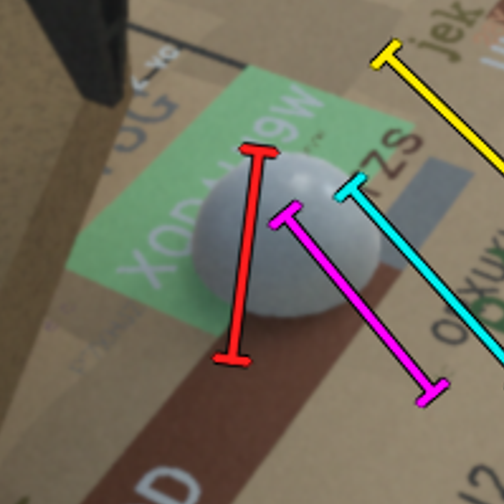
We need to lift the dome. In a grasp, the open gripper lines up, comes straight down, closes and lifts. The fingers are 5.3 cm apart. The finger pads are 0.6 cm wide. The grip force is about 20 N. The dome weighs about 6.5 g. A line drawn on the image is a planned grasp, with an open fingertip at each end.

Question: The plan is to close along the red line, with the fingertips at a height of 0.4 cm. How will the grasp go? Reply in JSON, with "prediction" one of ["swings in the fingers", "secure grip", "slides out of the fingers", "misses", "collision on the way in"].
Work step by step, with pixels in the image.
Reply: Open fingertips: (231, 359) and (259, 150)
Way in: clear.
The fingers overlap it by 1.3 cm from their tips.
Width at the pads: 3.1 cm
Once gripped, the pads press on it about 20° from head-on.
Weight: about 6.5 g
Center of mass: (285, 221), 0.7 cm horizontally from the middle of where it's gripped
The pads can hold that.
Answer: {"prediction": "secure grip"}
